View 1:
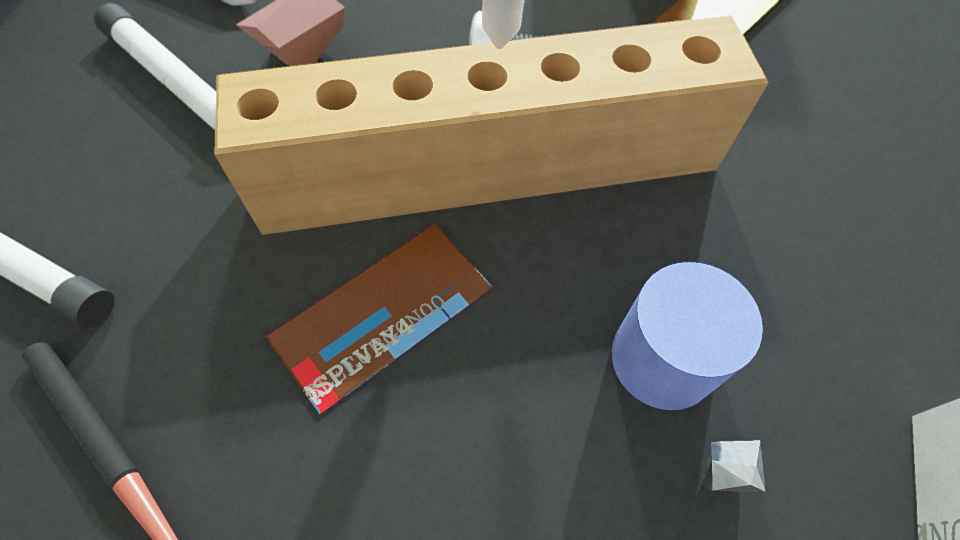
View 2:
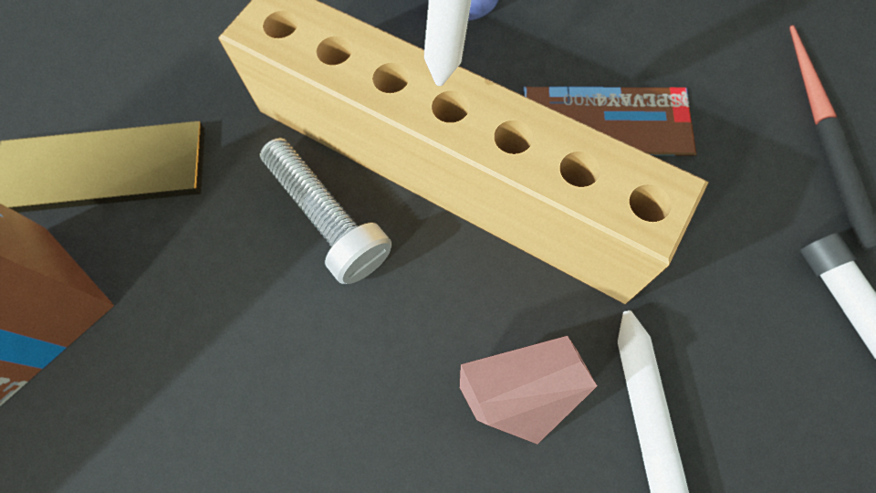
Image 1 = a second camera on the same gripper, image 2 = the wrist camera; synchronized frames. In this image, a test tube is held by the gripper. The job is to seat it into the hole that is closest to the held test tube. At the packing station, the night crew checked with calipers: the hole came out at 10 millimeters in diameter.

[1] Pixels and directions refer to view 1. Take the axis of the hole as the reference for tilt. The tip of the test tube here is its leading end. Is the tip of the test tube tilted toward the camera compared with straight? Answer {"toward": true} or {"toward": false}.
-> {"toward": false}
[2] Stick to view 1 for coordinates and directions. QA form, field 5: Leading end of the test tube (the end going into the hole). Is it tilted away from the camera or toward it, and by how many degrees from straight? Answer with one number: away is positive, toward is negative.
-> 11°
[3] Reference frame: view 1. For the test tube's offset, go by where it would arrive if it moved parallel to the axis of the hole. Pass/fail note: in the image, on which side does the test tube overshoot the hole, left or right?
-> Right
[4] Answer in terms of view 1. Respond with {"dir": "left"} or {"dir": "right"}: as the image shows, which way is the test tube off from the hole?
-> {"dir": "right"}
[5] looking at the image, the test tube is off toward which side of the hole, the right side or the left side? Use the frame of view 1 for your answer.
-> the right side
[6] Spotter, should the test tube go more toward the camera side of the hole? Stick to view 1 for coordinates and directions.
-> Yes
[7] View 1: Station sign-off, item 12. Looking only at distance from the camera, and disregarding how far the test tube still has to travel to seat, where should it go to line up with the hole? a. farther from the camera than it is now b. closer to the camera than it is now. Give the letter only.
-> b
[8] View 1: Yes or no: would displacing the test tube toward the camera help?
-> Yes
